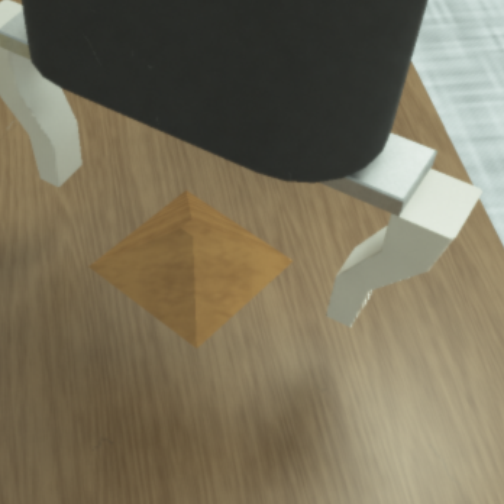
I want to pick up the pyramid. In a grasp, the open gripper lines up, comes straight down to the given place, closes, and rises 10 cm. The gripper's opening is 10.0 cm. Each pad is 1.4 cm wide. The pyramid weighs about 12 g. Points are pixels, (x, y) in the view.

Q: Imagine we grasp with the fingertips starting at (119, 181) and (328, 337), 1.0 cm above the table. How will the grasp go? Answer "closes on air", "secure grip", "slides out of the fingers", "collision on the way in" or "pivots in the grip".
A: slides out of the fingers
